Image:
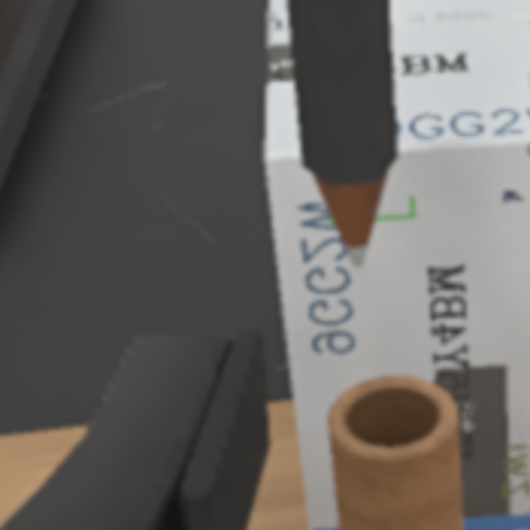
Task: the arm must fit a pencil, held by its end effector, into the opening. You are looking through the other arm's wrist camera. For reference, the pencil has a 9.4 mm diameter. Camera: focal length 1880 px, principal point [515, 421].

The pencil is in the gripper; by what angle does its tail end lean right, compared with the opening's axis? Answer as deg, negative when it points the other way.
+1

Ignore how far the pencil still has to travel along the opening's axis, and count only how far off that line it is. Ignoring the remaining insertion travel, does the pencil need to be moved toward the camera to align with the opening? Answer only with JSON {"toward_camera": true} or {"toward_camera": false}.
{"toward_camera": true}

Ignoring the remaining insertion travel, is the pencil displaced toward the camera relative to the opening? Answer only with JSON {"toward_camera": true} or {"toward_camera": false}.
{"toward_camera": false}

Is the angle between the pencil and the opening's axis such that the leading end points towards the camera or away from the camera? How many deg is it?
towards, 1°

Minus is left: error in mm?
-2.3 mm

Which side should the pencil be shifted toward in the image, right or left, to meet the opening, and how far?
Right, 2.3 mm
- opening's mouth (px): [392, 413]
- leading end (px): [357, 264]
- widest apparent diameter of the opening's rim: 94 px
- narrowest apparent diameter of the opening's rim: 60 px
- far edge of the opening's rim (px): [389, 384]
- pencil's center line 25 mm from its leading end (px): [341, 41]
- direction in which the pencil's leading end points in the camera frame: [0.01, 0.77, 0.64]
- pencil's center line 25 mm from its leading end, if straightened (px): [338, 42]
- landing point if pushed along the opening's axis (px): [370, 409]
